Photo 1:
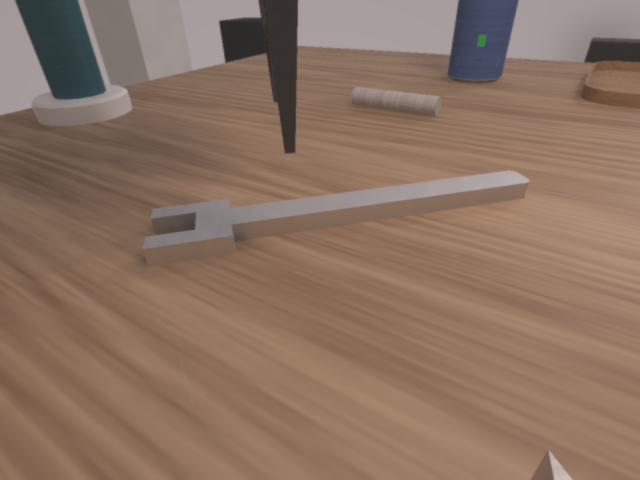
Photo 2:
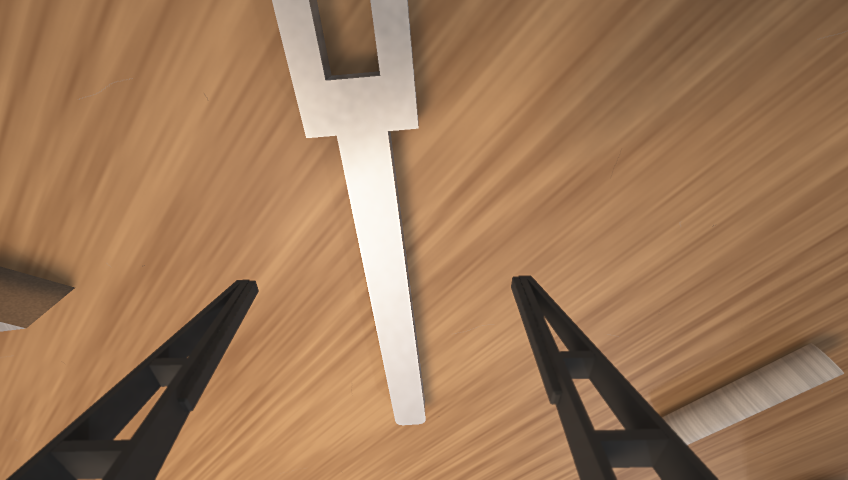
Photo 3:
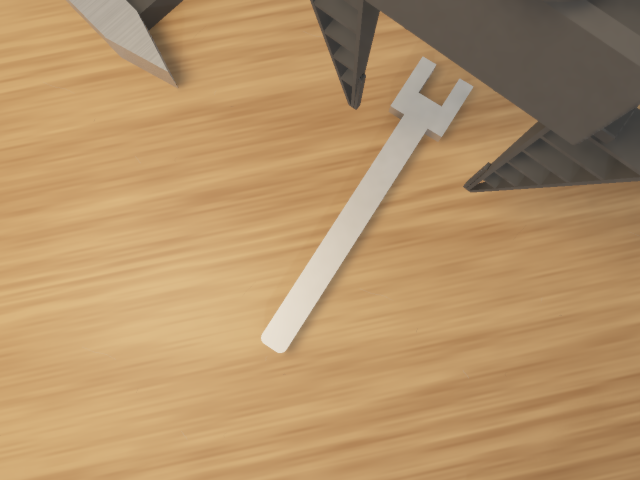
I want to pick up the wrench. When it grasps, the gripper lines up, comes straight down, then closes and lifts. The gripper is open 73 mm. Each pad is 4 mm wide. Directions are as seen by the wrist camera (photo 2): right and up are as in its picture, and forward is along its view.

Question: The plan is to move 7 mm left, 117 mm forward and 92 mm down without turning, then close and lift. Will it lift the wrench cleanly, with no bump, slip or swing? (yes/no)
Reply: no

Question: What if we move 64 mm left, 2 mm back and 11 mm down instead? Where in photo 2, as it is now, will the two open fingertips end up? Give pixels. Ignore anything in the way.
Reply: [28, 324] and [288, 320]

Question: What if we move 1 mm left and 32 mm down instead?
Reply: [253, 395] and [506, 390]

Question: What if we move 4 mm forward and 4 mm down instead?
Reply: [263, 296] and [508, 293]

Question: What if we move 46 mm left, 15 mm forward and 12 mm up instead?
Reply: [138, 241] and [361, 238]
